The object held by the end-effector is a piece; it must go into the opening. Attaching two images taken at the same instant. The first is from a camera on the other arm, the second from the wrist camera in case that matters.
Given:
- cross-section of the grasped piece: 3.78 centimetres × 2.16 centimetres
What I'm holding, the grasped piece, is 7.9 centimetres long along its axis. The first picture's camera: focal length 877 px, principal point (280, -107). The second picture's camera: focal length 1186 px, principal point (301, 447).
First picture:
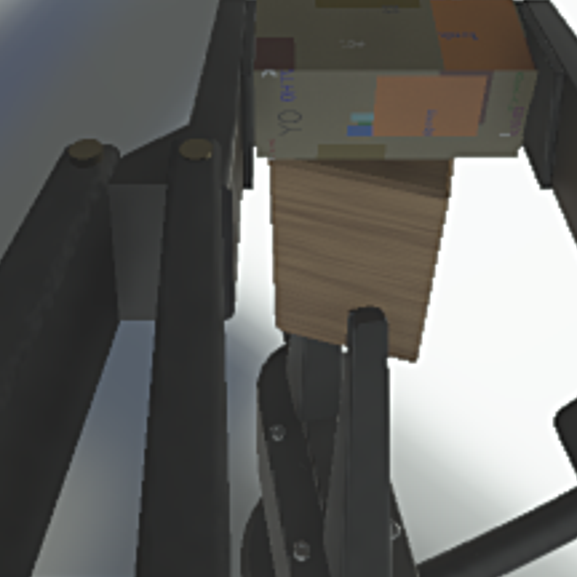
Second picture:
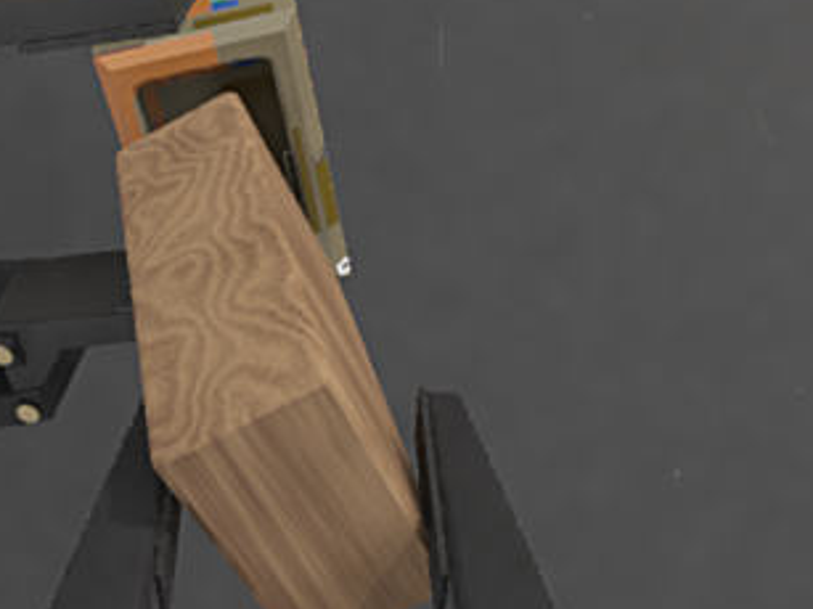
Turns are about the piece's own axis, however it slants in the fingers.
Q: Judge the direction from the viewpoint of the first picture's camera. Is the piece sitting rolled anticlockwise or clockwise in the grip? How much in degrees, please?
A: clockwise, 26°
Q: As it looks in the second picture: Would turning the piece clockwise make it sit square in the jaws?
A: yes
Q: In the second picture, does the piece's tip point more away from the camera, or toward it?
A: away
